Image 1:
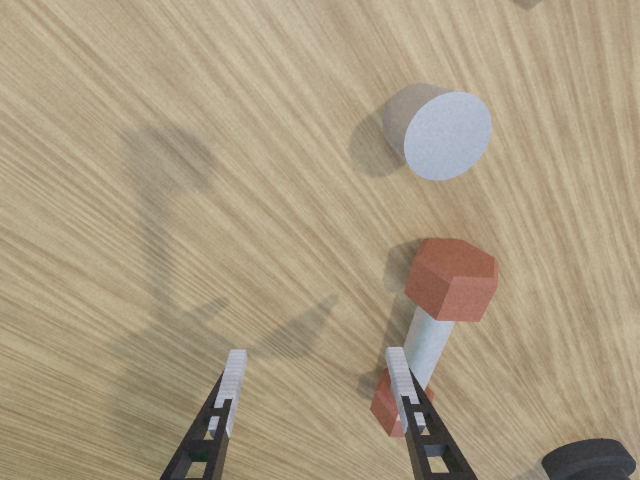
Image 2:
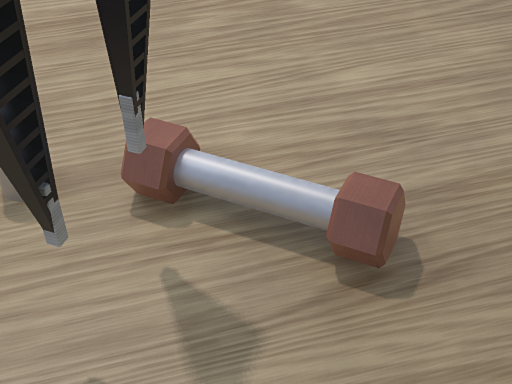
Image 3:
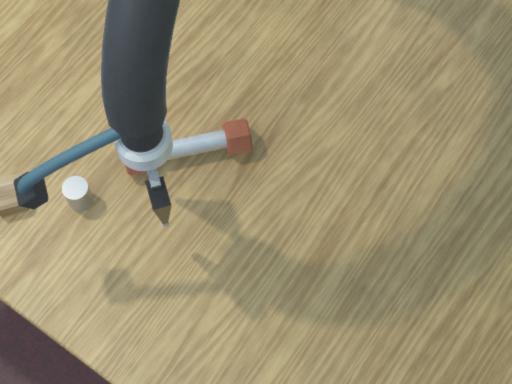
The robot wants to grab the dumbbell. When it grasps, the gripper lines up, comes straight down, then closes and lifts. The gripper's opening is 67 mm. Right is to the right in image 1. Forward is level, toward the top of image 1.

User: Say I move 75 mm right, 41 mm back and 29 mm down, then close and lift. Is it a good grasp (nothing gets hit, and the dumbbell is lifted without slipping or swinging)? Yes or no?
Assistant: No
